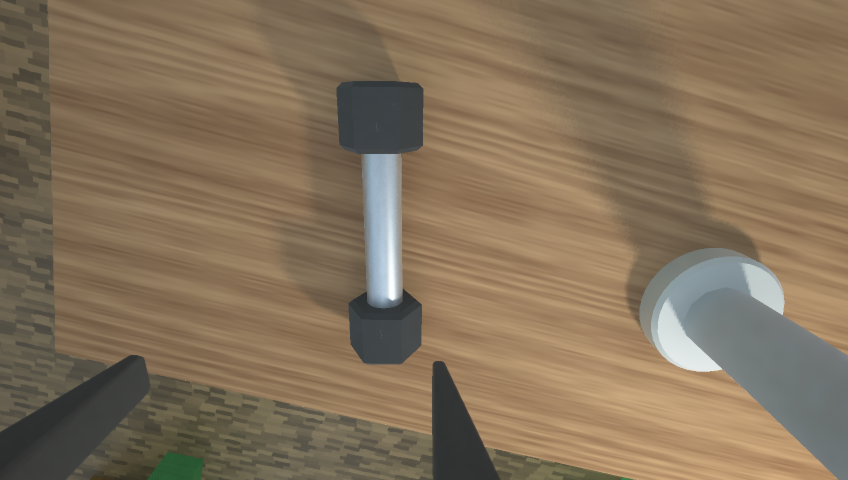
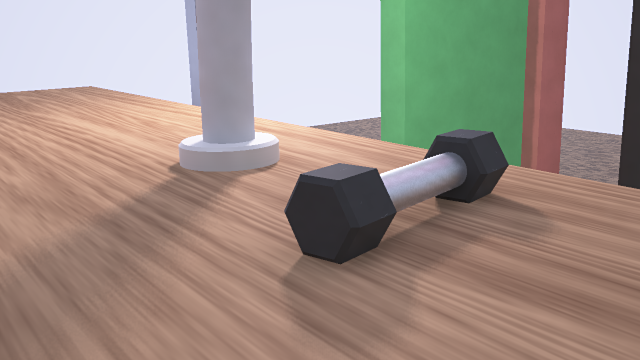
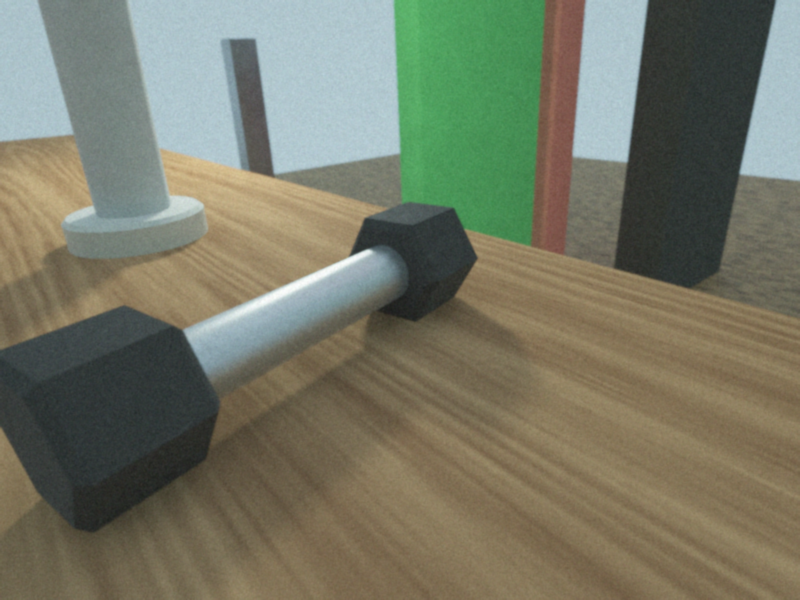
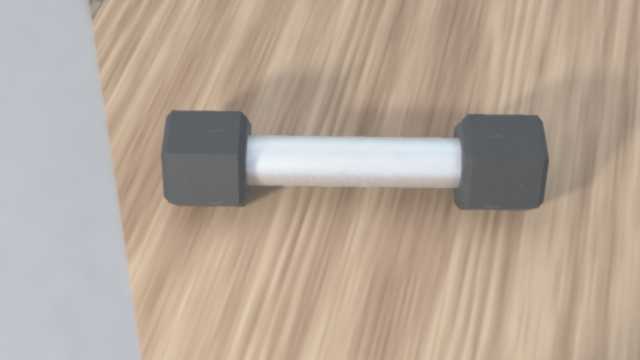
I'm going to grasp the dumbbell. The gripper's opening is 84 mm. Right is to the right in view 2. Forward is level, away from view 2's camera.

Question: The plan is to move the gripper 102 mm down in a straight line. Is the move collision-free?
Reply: Yes
